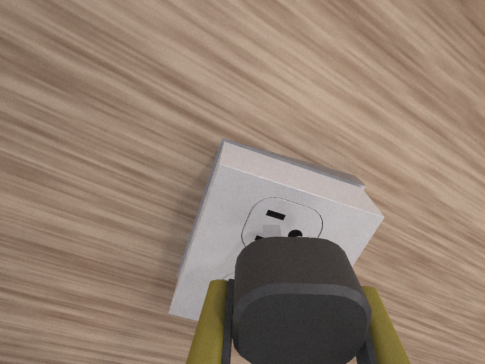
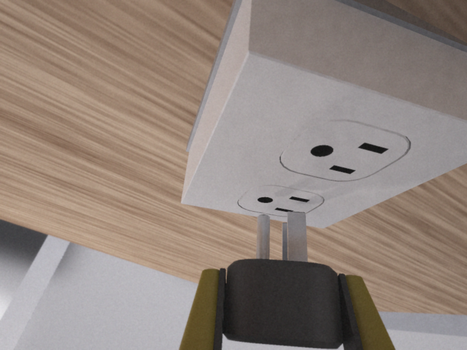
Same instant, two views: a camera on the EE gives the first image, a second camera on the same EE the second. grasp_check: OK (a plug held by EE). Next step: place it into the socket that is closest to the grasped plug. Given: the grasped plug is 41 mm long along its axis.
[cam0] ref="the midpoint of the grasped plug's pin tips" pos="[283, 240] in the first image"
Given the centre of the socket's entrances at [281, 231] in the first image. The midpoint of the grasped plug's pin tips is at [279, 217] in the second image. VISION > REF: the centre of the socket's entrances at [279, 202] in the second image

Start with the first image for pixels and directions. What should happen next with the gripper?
Turn the plug 18.0° clockwise, as seen from its tail end. Then slide it straight in.
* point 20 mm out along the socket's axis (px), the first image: [287, 265]
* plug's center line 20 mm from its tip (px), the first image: [290, 277]
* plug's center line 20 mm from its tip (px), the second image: [279, 272]
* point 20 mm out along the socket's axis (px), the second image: [279, 255]
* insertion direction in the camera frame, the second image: [0.07, -0.89, 0.45]
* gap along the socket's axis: 5.8 mm
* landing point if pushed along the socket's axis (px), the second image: [279, 202]
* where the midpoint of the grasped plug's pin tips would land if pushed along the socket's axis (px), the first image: [281, 231]
